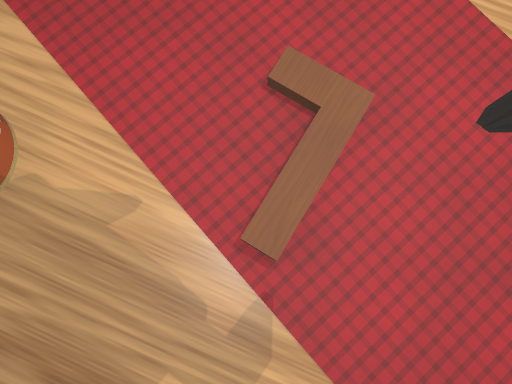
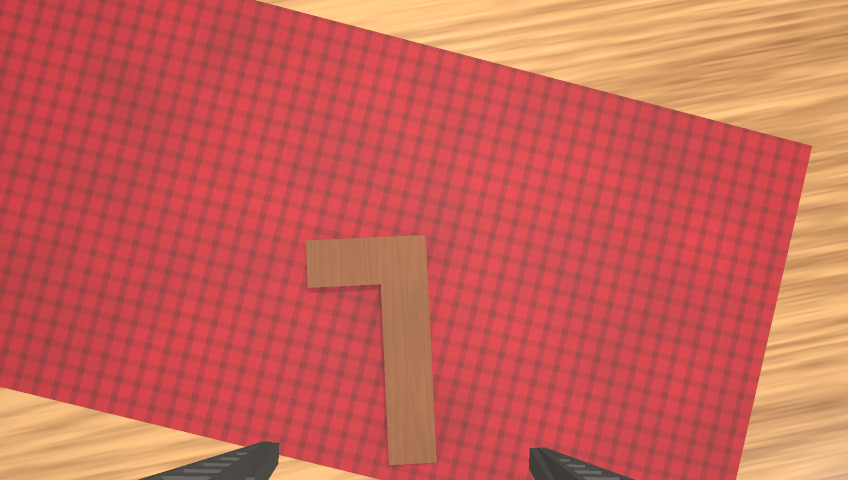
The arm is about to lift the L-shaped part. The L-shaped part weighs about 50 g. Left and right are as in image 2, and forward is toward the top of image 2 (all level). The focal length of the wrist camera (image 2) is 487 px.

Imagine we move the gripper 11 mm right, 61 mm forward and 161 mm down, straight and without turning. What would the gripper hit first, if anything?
The L-shaped part
